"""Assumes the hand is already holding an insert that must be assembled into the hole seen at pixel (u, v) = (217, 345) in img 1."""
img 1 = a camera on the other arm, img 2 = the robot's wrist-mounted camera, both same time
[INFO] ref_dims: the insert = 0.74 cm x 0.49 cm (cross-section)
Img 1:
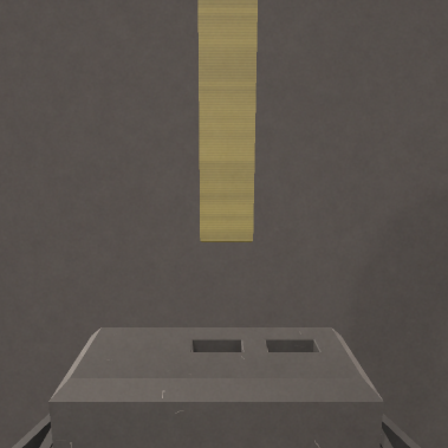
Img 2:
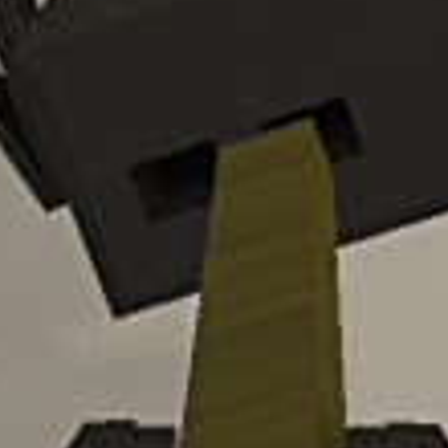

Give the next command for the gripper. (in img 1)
Shift the insert 1 mm to the left and 5 mm away from the viewer. Then slide it straight in.
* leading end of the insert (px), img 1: (226, 239)
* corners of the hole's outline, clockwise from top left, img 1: (192, 339), (241, 339), (242, 351), (191, 351)
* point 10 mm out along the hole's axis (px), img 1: (217, 285)
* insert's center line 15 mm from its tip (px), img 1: (226, 131)
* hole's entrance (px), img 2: (310, 140)
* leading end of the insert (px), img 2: (276, 160)
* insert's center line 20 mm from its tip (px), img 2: (272, 253)
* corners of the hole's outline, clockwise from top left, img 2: (255, 125), (344, 96), (364, 154), (276, 183)
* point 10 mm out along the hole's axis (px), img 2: (311, 176)
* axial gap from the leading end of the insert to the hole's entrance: 18 mm
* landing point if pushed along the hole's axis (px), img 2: (279, 96)
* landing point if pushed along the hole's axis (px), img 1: (225, 356)
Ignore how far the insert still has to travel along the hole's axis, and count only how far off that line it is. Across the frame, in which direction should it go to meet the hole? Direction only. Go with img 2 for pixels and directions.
right
